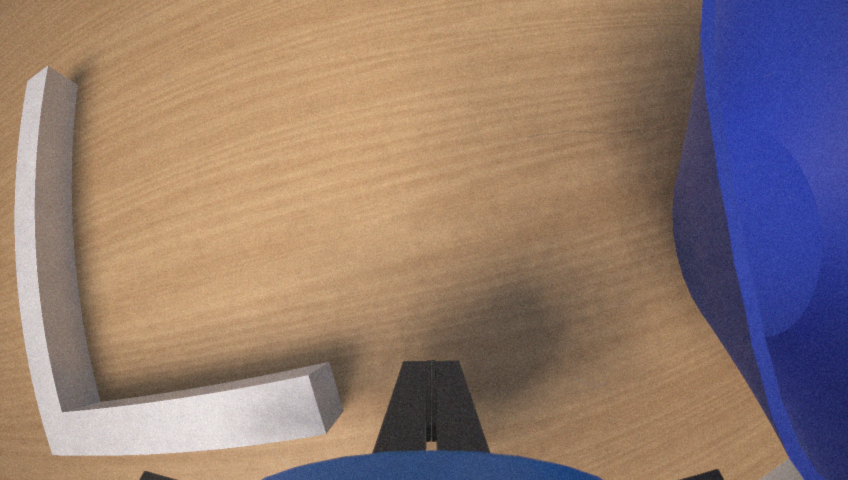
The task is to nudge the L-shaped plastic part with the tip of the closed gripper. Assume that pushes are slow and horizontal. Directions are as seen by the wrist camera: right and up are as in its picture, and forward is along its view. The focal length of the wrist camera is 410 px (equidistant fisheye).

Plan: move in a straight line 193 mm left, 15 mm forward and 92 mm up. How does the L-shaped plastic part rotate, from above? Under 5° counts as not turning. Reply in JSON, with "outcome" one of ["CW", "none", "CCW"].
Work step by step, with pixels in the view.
The push goes from (431, 367) to (28, 124).
In the view, it goes mostly left.
The center of mass is at (84, 306).
The push's line passes above the center of mass.
Pushing left, above the center of mass, turns it counterclockwise.
Answer: {"outcome": "CCW"}
